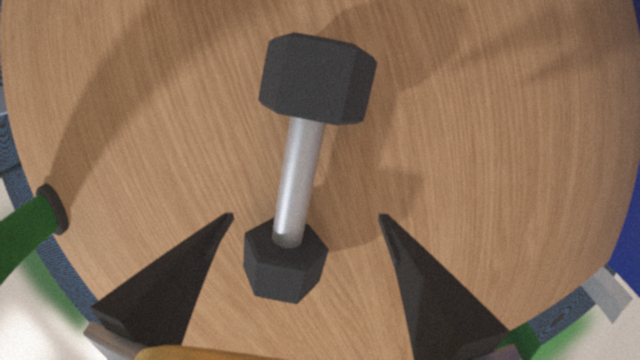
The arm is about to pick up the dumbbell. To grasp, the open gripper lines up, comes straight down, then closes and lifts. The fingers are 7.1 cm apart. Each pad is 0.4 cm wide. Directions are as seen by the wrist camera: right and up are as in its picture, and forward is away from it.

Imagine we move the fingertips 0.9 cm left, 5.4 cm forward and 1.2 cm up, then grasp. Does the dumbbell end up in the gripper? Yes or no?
No
